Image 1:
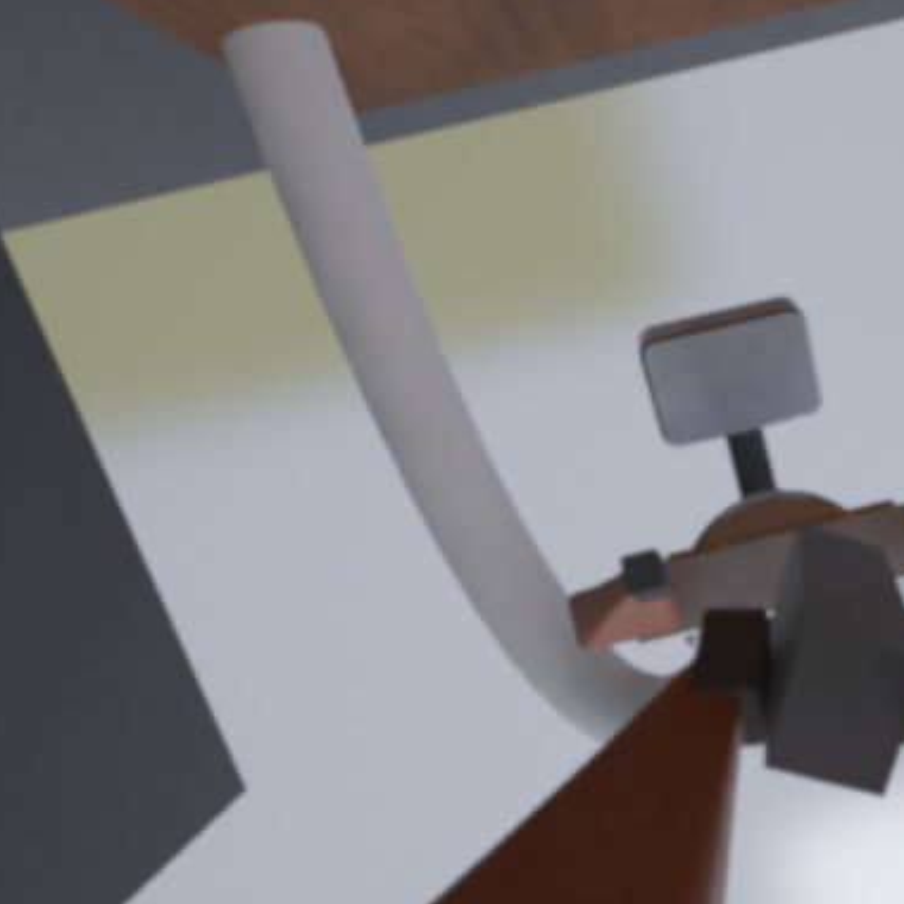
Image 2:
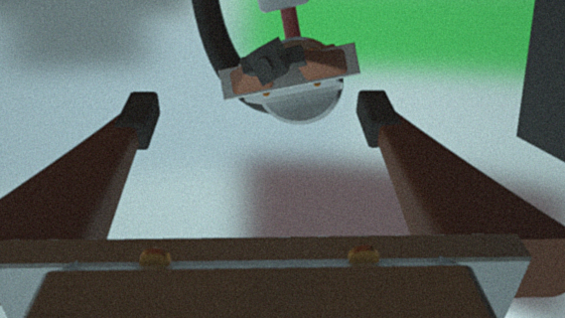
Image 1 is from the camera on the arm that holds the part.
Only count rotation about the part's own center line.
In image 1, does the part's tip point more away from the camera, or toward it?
Away
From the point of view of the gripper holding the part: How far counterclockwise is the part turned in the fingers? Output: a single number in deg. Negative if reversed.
-17
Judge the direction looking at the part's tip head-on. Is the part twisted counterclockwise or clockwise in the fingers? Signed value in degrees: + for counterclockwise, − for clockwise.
17
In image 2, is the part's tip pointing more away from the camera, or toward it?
Toward
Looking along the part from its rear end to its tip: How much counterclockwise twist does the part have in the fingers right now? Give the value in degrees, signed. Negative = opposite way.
-17
